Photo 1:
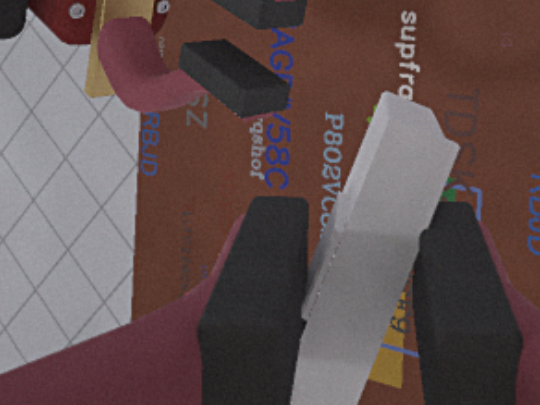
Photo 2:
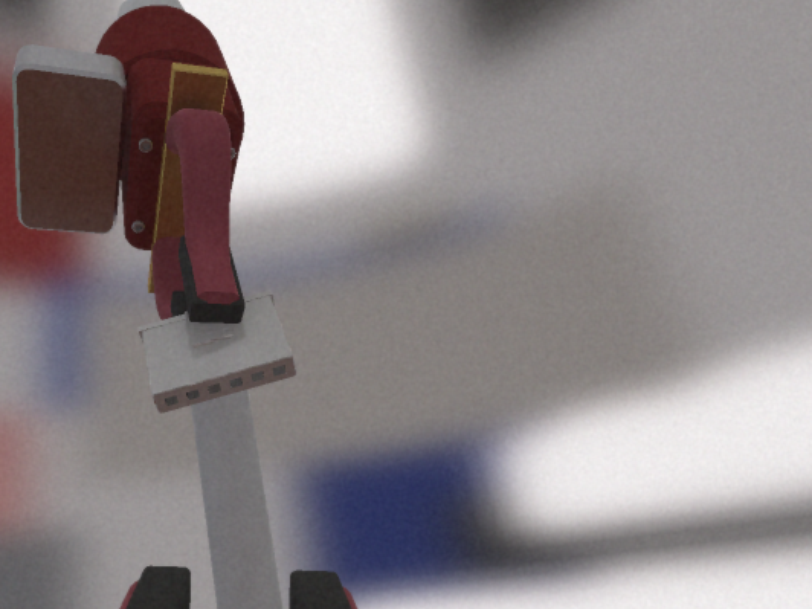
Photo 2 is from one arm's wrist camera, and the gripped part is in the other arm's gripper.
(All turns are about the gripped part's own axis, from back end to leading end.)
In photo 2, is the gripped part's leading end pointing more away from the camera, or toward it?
toward
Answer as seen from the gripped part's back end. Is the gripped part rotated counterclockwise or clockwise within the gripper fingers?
clockwise
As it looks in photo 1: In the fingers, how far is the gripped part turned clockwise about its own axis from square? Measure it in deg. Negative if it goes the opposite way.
21
